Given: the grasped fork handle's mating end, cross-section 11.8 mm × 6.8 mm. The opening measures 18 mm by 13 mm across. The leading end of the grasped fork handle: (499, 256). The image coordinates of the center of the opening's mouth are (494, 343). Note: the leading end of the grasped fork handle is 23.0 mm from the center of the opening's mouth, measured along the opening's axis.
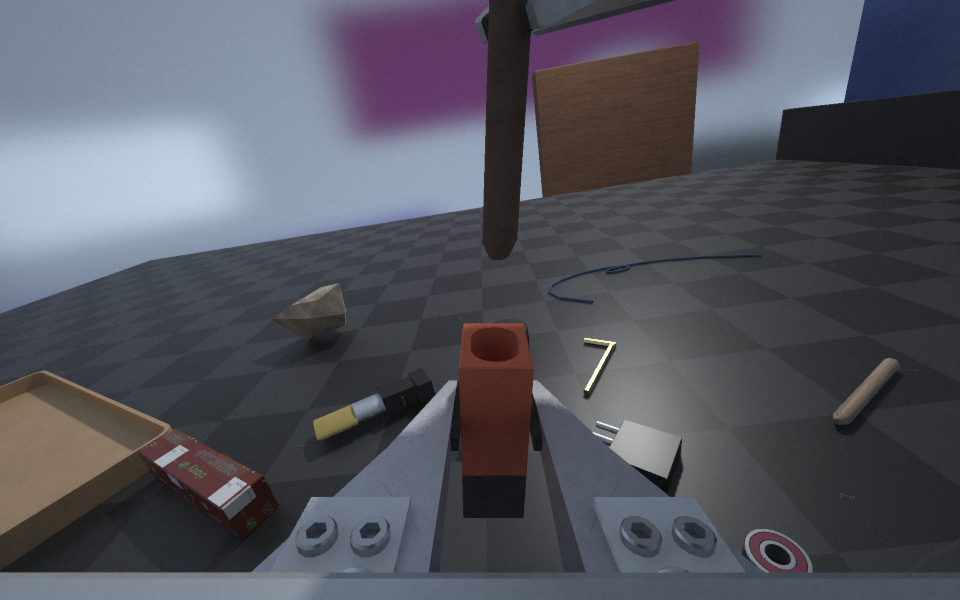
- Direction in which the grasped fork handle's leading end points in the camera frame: [-0.03, 0.92, 0.39]
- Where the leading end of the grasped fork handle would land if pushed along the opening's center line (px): (497, 335)

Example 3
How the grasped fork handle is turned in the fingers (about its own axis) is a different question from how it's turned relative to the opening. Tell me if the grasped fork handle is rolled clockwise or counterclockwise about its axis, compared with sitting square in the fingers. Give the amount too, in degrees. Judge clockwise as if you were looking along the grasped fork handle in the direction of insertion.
Counterclockwise, 25°

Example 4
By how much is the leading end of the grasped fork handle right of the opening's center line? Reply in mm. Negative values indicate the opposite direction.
+1

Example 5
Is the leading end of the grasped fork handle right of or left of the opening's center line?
Right

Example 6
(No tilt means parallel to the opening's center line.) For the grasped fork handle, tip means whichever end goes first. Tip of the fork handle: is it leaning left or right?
Left.

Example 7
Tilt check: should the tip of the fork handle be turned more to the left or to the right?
right

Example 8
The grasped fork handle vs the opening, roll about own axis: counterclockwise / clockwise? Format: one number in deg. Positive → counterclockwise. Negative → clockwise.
-25

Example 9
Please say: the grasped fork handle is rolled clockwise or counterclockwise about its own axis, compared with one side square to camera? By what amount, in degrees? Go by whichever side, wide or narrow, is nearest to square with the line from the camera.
Clockwise, 22°

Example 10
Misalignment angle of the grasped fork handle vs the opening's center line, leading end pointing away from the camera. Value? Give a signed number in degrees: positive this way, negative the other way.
-1

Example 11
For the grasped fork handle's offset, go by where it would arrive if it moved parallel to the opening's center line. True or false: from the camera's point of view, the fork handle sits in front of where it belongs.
False

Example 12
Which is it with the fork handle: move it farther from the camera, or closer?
Move it closer to the camera, 4 mm.
